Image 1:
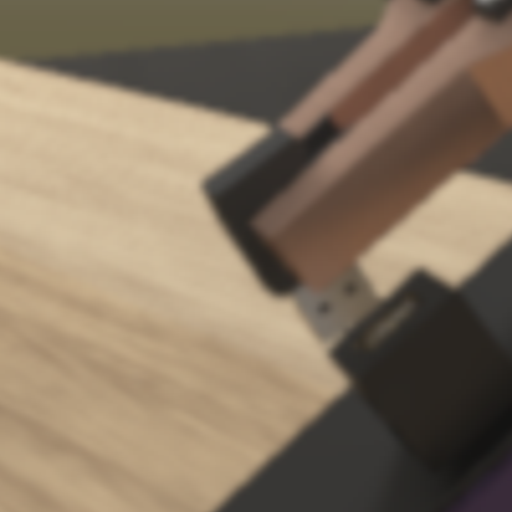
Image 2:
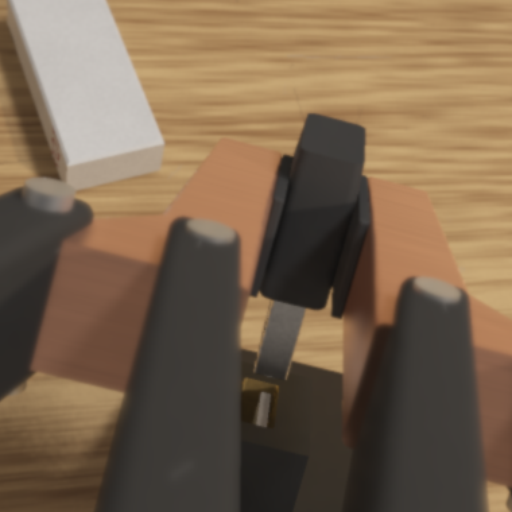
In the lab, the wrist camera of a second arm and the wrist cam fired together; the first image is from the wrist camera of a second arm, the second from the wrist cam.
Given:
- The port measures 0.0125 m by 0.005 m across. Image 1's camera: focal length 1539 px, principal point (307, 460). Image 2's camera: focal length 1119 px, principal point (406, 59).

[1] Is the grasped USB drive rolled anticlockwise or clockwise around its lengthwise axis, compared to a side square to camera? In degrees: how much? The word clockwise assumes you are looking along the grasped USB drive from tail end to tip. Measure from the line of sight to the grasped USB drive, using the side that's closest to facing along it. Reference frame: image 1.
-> Hard to tell from this view: somewhere between 14.0 degrees clockwise and 18.0 degrees anticlockwise. A closer look or another angle would help.
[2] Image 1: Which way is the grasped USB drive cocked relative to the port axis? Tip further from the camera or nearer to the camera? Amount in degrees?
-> 0.1 degrees nearer
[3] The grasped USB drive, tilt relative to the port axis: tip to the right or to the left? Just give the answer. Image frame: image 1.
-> left
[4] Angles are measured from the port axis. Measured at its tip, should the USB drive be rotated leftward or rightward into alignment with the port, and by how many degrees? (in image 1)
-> Rightward, 6.1°
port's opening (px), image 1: (388, 321)
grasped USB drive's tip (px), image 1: (349, 321)
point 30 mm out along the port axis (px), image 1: (281, 187)
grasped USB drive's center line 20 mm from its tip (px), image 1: (287, 224)
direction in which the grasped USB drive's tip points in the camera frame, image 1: [0.49, 0.70, 0.52]
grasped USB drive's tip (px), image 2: (273, 354)
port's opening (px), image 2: (258, 402)
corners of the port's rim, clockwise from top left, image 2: (244, 377), (279, 385), (274, 429), (236, 420)
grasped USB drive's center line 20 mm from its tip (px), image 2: (310, 224)
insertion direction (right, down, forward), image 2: [-0.28, 0.95, 0.14]
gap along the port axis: 5 mm
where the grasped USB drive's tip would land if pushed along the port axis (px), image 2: (264, 386)
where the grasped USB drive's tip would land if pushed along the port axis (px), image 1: (365, 340)
